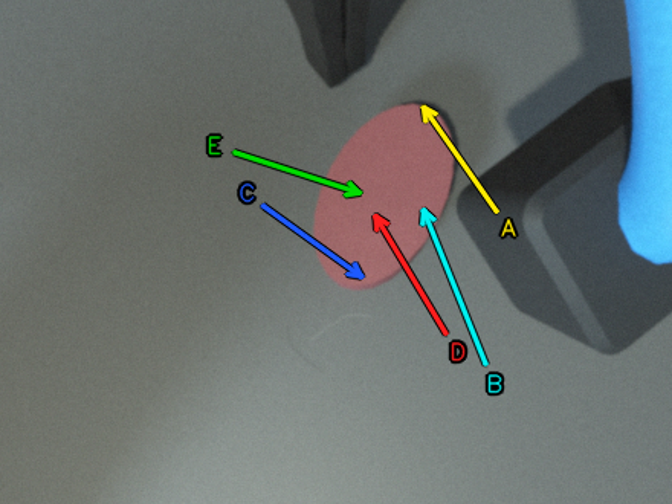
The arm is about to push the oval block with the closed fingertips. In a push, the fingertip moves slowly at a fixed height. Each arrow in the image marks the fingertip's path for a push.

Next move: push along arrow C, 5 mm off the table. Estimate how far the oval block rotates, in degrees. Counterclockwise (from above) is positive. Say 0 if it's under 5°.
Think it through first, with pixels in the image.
The push goes from (263, 206) to (361, 276).
In the image, it goes mostly right.
The center of mass is at (384, 199).
The push's line passes below the center of mass.
Pushing right, below the center of mass, turns it counterclockwise.
Answer: 36
